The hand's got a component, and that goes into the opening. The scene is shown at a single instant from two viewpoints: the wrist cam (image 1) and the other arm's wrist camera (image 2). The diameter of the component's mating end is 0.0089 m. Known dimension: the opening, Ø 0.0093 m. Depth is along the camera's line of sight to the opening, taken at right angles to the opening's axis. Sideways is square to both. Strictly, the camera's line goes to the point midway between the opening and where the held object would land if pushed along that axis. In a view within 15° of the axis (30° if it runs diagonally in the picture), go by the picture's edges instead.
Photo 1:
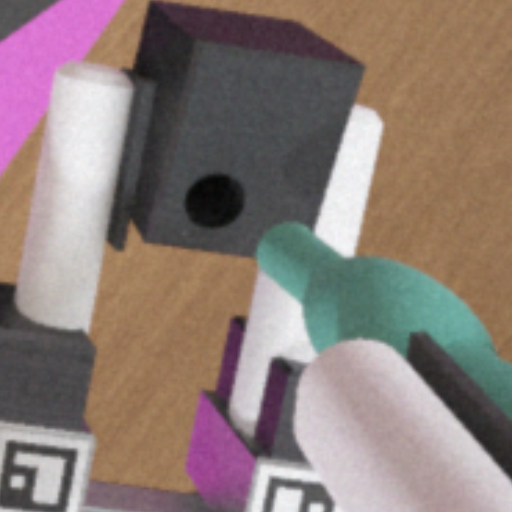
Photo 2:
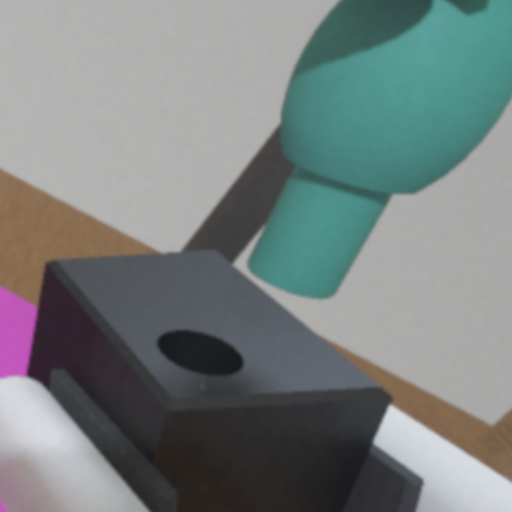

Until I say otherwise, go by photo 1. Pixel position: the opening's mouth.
(214,201)
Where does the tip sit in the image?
(283,249)
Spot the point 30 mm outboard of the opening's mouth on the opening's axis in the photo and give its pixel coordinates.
(289,299)
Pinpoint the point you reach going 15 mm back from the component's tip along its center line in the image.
(348,301)
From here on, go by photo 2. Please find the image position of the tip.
(288,279)
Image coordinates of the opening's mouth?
(199,352)
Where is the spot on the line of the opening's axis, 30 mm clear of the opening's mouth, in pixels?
(264,129)
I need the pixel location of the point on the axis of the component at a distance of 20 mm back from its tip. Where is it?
(375,119)
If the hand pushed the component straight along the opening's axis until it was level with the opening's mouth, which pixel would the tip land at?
(262,355)
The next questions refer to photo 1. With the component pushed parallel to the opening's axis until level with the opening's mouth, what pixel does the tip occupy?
(256,216)
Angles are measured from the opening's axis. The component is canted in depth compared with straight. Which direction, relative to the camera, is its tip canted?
Toward the camera
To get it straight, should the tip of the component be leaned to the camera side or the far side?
Lean it 7.5° to the far side.
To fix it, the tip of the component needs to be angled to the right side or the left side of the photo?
It needs to be angled to the right side.
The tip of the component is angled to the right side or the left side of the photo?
It is angled to the left side.
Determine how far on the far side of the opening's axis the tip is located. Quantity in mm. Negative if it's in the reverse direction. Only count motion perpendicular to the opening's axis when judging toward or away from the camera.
6.1
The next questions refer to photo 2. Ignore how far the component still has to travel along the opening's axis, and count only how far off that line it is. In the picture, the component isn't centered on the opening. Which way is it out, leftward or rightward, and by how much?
Rightward, 6.2 mm
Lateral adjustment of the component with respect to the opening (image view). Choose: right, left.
Left
